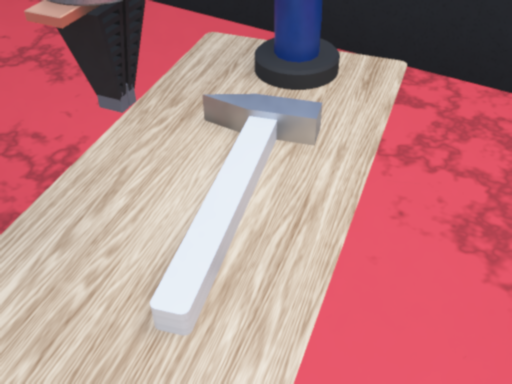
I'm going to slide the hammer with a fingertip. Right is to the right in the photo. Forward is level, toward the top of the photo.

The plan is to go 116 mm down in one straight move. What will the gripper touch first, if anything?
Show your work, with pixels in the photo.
Path of the gripper's tip: (118, 104) to (142, 234)
Height above the table: 99 mm to -17 mm
After 100 mm, a finger hits the table at (144, 227).
Answer: The table
